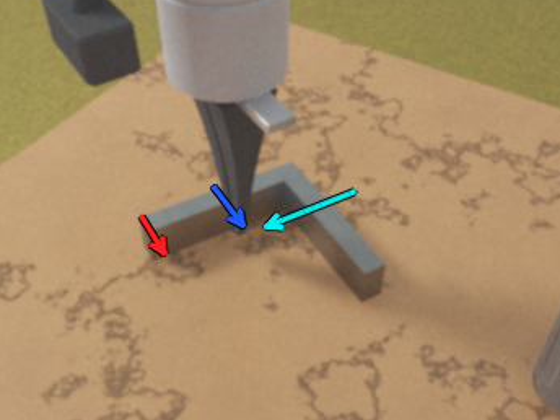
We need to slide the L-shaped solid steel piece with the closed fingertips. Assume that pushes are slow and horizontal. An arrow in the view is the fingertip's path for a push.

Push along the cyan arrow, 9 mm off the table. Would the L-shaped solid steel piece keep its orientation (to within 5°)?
Yes.
